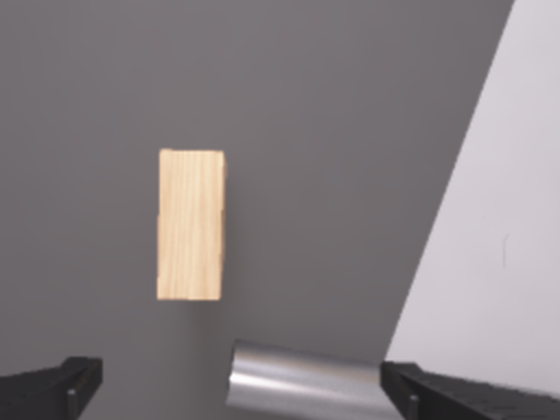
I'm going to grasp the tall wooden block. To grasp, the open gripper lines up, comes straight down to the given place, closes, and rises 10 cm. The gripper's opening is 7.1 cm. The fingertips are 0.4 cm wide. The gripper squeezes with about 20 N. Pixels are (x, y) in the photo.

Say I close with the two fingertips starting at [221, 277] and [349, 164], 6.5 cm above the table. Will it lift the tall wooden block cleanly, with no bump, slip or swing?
No
